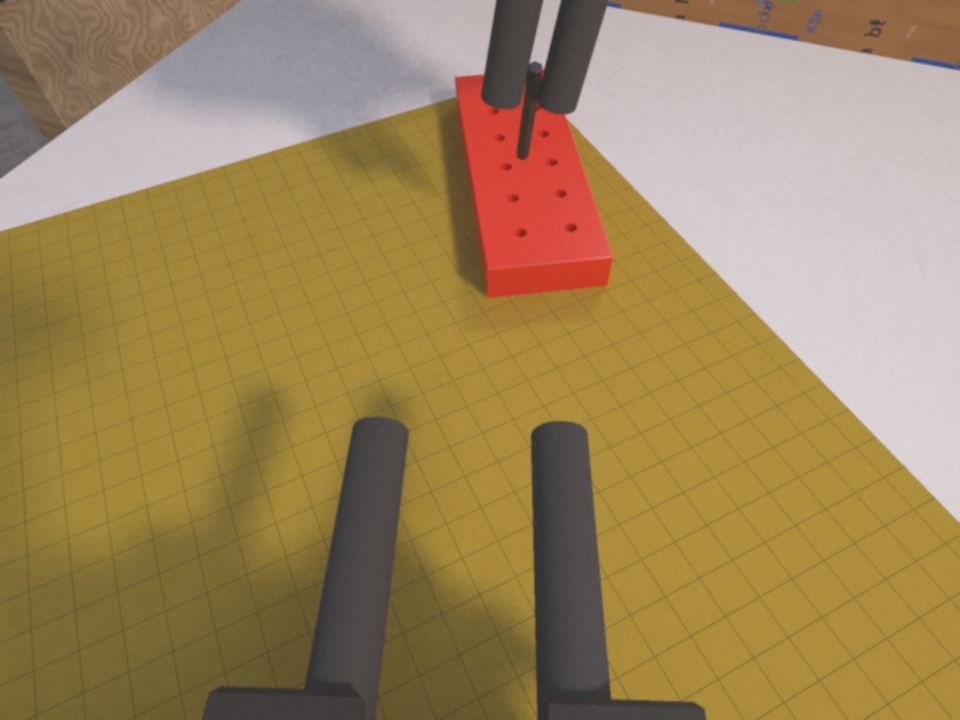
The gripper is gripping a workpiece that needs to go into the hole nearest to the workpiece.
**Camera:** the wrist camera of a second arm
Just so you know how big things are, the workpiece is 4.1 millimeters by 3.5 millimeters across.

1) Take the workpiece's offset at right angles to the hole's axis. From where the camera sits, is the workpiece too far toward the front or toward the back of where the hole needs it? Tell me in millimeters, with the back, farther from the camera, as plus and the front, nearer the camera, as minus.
+2.3 mm
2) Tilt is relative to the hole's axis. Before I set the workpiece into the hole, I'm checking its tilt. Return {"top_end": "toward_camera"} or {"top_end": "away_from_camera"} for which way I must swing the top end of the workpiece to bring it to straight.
{"top_end": "away_from_camera"}
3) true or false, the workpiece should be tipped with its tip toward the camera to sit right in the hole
true
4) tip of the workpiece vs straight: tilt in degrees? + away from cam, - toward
+15.2°
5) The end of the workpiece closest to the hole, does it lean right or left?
It leans left.
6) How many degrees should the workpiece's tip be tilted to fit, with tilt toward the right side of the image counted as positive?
4.3°
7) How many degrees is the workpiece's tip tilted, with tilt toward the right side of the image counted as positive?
-4.3°
